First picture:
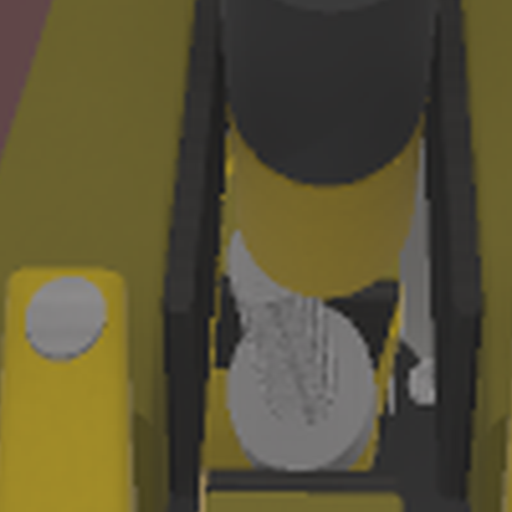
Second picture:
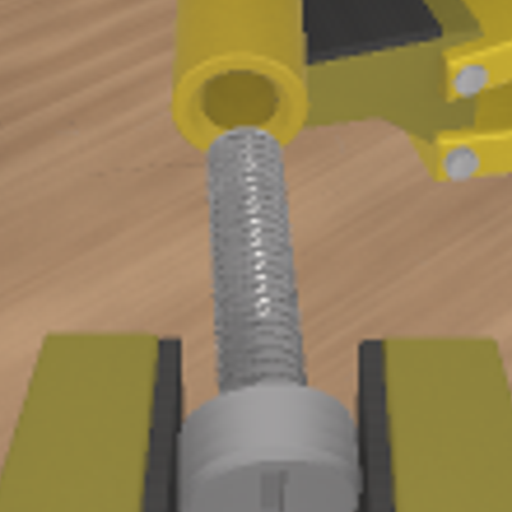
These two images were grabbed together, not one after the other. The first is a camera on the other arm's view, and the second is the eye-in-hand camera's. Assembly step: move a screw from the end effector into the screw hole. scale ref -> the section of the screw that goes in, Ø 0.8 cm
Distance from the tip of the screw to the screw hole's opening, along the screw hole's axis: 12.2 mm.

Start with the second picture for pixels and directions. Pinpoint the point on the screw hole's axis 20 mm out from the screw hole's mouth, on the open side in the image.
[240, 245]
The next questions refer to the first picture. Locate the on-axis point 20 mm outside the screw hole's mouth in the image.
[323, 280]
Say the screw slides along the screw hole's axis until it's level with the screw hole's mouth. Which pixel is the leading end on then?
[265, 202]
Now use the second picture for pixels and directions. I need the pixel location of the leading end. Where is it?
[243, 152]
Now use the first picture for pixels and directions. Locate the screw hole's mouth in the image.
[325, 199]
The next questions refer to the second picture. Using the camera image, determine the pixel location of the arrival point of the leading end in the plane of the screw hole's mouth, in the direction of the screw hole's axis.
[243, 74]
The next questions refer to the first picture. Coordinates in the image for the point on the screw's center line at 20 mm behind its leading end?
[289, 340]
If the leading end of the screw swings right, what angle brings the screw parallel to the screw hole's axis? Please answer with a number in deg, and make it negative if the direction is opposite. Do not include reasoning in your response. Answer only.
5
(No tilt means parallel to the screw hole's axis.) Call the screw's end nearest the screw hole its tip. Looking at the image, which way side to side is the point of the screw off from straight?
Left
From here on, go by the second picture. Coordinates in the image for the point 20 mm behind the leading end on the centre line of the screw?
[257, 320]
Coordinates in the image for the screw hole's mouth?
[239, 110]
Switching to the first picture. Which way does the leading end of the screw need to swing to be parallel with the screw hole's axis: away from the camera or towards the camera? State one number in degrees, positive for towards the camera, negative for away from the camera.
3
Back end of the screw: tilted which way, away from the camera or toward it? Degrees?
Toward the camera, 3°
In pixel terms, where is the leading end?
[268, 254]
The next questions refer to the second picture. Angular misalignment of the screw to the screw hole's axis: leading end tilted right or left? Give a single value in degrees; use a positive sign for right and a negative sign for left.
-3
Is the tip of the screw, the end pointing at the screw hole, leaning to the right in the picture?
No
